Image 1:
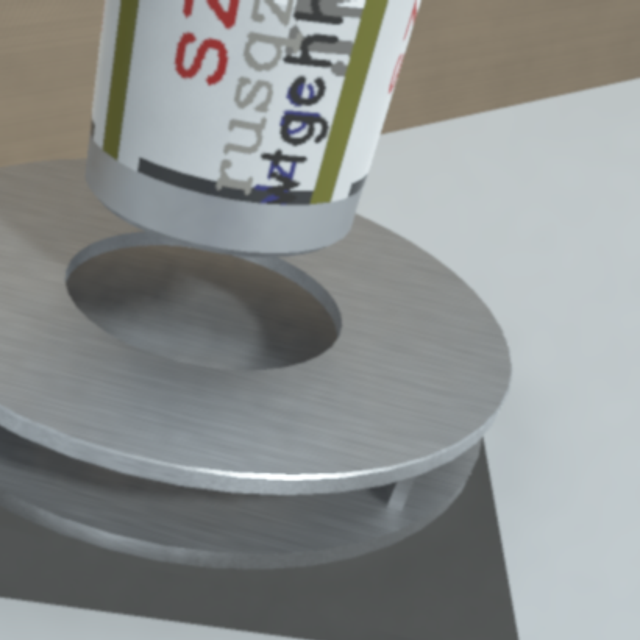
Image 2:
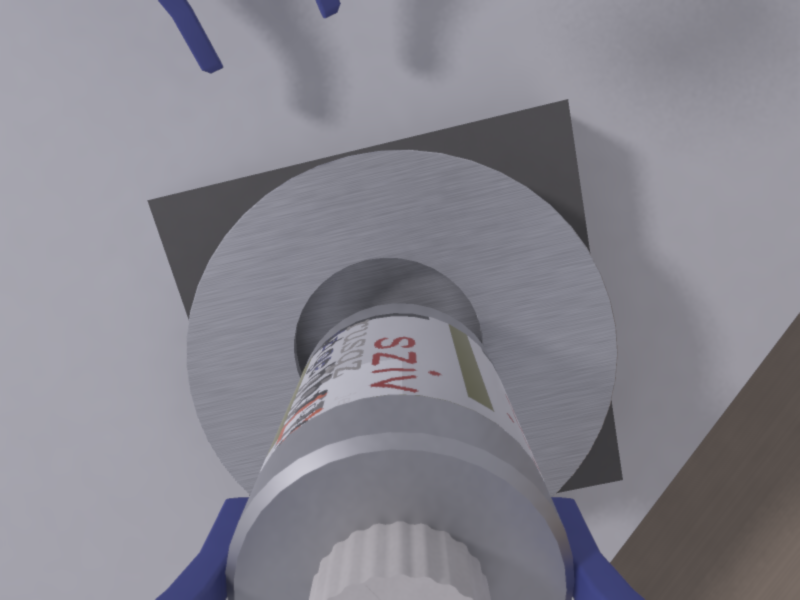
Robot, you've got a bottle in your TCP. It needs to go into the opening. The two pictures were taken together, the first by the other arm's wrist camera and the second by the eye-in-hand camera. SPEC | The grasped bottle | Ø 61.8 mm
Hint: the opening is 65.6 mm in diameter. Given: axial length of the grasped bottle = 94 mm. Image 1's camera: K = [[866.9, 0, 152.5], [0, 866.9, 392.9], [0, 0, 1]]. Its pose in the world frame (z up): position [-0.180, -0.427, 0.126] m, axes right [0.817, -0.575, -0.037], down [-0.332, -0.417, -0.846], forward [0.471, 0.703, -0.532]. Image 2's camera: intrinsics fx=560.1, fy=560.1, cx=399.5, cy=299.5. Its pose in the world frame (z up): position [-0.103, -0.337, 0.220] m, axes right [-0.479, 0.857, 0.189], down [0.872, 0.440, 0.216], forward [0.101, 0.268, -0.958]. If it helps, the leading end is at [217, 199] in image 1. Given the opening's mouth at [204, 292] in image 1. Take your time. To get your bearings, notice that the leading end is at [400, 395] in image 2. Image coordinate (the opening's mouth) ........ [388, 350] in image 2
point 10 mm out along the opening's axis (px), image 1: [212, 253]
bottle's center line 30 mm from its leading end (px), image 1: [245, 66]
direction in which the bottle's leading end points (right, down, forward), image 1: [-0.15, 0.81, 0.56]
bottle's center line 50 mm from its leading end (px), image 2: [400, 488]
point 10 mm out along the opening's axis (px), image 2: [388, 361]
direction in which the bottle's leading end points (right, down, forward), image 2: [0.00, -0.26, 0.96]
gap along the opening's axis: 19.5 mm
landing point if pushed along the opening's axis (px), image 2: [400, 371]
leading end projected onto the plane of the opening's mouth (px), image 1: [202, 275]

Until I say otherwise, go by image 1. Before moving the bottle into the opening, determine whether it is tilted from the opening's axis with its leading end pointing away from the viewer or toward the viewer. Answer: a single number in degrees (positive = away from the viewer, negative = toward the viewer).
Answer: 0

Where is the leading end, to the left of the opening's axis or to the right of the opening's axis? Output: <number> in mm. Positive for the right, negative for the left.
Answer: -1.4

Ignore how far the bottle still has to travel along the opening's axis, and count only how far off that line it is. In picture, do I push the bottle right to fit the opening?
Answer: Yes

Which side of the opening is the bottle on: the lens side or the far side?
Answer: the far side

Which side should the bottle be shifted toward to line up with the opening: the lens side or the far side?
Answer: the lens side
